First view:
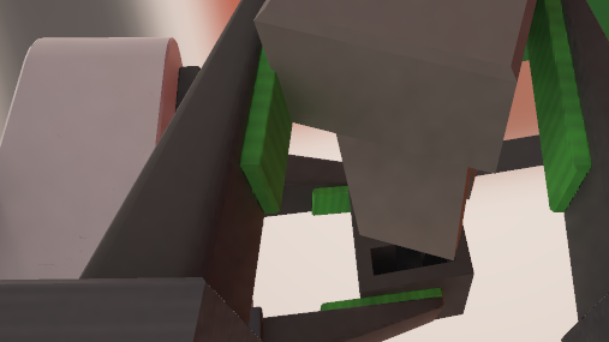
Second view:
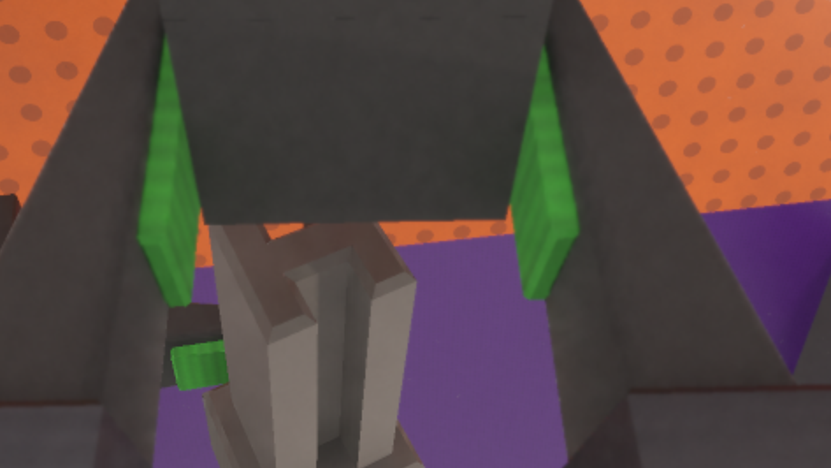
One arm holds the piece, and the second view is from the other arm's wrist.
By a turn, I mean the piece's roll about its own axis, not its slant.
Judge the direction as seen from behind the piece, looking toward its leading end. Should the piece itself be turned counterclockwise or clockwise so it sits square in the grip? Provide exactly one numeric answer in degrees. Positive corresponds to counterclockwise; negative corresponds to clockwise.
16
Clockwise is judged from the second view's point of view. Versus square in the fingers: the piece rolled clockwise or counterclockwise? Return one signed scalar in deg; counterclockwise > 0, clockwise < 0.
16
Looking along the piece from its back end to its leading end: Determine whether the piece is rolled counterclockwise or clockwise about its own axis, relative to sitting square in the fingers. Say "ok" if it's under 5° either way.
clockwise
